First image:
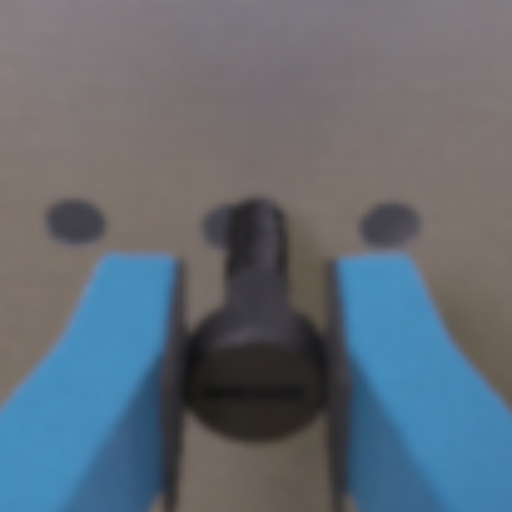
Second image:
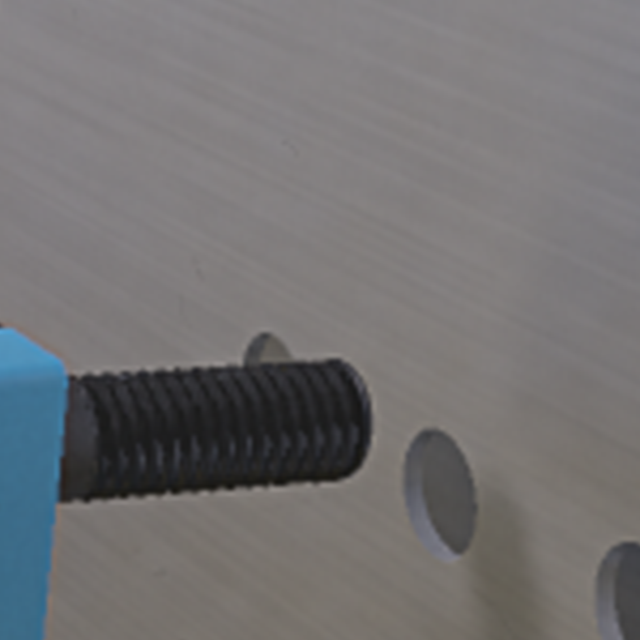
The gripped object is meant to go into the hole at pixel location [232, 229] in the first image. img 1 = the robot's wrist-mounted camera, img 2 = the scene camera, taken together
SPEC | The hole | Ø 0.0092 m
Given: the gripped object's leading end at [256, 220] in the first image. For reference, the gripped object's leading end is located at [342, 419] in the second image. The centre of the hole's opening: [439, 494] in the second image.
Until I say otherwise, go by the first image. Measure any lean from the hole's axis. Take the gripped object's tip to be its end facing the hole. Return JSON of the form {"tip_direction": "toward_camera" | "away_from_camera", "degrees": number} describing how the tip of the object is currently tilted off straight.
{"tip_direction": "away_from_camera", "degrees": 6}
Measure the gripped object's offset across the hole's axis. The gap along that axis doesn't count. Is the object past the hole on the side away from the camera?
No
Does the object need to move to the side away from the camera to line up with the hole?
Yes
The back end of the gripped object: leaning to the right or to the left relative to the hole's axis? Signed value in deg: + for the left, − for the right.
0
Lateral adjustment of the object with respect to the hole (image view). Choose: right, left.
Left
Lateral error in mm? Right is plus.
3.3 mm
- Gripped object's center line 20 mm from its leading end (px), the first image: [256, 294]
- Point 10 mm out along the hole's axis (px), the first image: [230, 268]
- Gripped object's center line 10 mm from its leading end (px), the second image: [208, 429]
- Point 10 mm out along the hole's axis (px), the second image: [313, 519]
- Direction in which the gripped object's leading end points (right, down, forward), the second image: [0.89, -0.13, 0.44]
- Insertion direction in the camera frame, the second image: [0.89, -0.22, 0.39]
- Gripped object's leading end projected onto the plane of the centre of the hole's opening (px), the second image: [475, 395]
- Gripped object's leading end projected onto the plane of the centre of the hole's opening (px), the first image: [257, 182]
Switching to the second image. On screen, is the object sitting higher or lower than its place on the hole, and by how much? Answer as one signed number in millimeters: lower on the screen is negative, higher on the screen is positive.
+6.1 mm
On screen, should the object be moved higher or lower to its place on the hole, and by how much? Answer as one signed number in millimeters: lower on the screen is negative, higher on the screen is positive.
-6.1 mm
